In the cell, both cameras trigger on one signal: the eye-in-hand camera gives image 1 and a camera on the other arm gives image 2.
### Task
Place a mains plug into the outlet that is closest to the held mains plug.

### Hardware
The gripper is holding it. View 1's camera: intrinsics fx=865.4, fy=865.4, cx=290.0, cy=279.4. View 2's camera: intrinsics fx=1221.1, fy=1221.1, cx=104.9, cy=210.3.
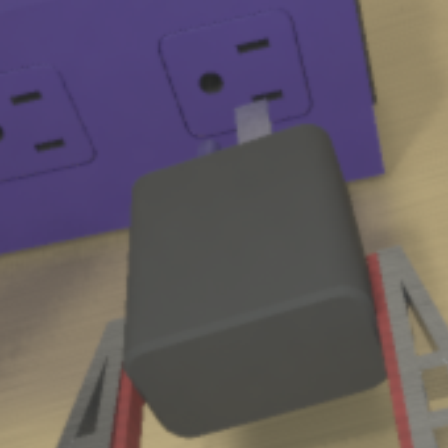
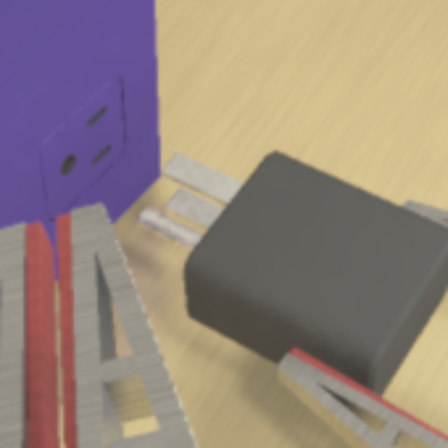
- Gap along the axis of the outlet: 21.0 mm
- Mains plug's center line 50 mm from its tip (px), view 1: (255, 315)
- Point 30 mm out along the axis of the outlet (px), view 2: (192, 207)
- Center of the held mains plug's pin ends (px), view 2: (157, 197)
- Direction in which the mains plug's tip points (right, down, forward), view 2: [-0.81, -0.41, 0.42]
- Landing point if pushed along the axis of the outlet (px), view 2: (83, 156)
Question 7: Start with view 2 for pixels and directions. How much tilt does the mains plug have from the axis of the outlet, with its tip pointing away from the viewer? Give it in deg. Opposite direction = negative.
-2
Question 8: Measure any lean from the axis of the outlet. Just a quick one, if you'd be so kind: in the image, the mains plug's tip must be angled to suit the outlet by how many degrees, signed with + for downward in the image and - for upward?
-2°
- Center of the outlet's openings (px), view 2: (85, 149)
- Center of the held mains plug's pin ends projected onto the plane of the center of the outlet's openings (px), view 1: (236, 85)
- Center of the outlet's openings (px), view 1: (237, 77)
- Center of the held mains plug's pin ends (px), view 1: (237, 139)
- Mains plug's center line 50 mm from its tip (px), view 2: (361, 297)
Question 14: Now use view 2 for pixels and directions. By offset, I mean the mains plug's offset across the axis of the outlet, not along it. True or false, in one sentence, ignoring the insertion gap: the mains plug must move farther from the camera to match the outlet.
False, it must not move farther from the camera.
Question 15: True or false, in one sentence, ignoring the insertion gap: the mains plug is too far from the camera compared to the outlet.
True, it is too far from the camera.
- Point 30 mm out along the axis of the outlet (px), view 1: (238, 157)
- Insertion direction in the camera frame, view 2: [-0.78, -0.44, 0.44]
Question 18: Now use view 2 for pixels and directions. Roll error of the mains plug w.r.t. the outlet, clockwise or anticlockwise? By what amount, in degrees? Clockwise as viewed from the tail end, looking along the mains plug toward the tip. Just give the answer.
Anticlockwise, 5°
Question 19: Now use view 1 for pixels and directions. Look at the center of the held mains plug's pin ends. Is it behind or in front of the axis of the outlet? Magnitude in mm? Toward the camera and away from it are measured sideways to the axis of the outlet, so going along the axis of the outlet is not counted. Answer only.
Behind, 2.0 mm
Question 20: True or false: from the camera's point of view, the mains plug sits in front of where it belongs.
False
